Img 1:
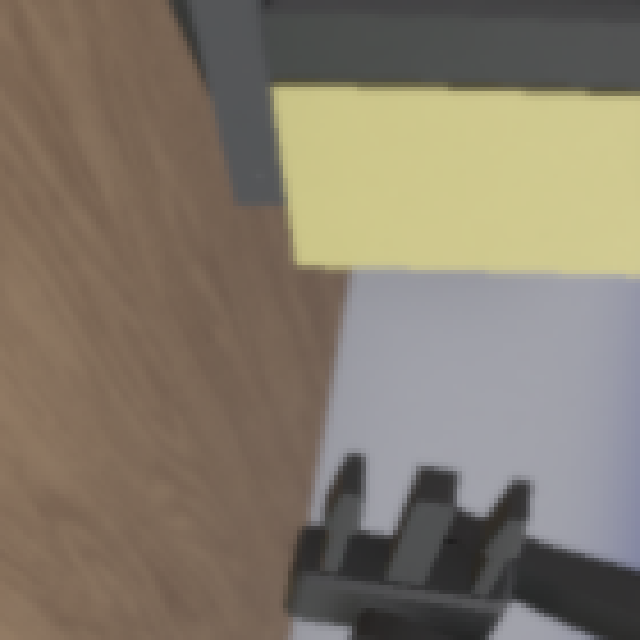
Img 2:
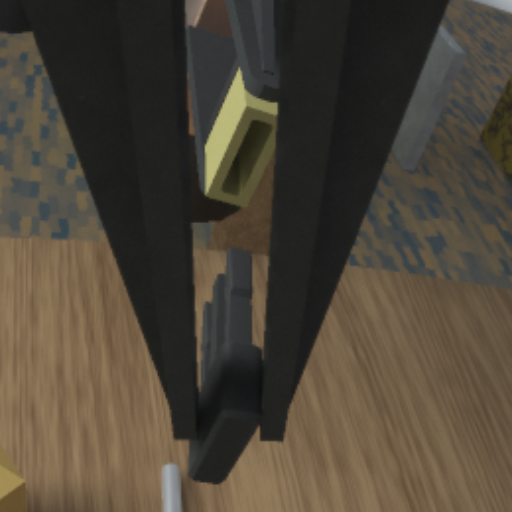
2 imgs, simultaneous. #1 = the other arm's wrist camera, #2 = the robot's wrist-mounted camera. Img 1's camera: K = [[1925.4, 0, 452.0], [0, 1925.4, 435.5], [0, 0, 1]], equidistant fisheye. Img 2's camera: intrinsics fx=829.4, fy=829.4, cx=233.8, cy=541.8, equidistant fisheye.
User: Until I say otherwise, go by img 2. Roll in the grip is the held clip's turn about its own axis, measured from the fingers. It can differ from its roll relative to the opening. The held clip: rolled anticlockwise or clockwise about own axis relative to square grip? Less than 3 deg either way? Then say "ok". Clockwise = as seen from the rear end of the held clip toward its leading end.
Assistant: Clockwise

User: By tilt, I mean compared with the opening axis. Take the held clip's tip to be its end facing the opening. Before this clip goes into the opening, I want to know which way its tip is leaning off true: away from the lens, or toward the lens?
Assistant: Toward the lens

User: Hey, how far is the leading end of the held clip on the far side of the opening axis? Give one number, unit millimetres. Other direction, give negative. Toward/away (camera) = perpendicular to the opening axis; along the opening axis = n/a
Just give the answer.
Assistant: 0.5

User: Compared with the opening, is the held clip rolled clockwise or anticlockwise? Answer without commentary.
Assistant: Anticlockwise

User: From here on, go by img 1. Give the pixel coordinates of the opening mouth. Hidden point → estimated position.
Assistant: (471, 212)

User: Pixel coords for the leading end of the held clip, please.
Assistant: (437, 486)

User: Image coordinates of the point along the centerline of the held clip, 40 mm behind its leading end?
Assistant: (392, 599)

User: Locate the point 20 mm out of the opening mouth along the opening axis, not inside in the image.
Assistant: (468, 317)

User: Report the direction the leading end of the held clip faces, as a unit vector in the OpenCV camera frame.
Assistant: [0.15, -0.38, -0.91]

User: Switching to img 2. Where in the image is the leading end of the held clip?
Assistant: (226, 280)

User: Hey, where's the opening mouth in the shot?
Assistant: (246, 158)

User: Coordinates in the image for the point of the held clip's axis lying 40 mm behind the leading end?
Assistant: (223, 437)

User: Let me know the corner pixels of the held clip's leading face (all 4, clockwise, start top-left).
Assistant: (229, 246), (252, 251), (224, 311), (203, 307)

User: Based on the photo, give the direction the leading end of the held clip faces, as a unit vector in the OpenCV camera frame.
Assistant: [0.01, -0.92, 0.40]

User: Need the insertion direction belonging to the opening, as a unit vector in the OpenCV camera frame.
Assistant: [-0.03, -0.85, 0.53]

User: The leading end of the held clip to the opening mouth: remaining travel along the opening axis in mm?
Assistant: 49.5 mm

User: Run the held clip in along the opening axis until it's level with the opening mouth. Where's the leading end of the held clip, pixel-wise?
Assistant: (222, 161)

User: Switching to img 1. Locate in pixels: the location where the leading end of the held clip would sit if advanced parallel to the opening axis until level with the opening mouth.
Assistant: (436, 266)

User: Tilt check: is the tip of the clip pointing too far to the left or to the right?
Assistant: right
